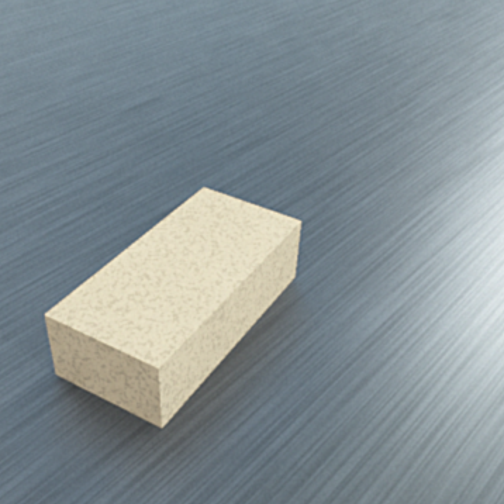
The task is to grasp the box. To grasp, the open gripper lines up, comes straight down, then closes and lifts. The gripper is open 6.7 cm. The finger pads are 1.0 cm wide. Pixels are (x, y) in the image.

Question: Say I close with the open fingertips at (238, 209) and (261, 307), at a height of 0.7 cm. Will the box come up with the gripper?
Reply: No.
